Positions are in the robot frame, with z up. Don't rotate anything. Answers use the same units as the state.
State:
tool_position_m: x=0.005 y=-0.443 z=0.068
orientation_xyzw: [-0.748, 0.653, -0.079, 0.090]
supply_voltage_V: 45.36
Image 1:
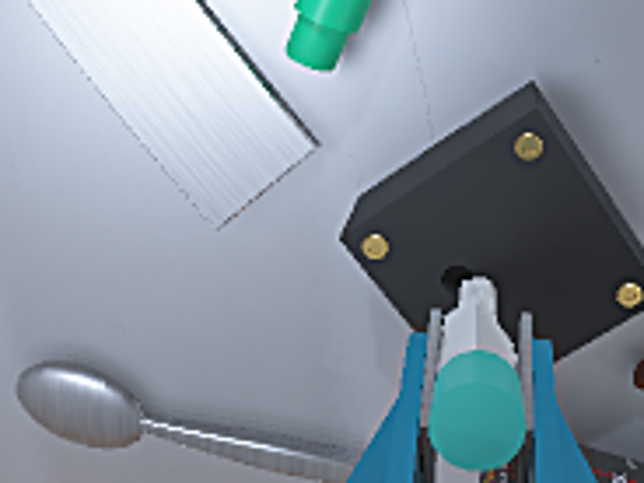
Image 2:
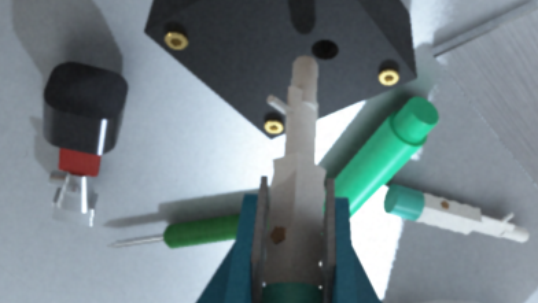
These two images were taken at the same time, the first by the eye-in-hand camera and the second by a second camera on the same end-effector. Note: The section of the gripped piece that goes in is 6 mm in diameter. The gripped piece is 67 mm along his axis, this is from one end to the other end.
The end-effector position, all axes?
x=0.005 y=-0.443 z=0.068
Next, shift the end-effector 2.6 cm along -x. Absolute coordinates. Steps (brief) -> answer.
Now at x=0.005 y=-0.443 z=0.068
Move by x=-0.026 y=0.000 z=0.000
x: 0.005 - 0.026 = -0.021
y: -0.443 + 0.000 = -0.443
z: 0.068 + 0.000 = 0.068
Answer: x=-0.021 y=-0.443 z=0.068
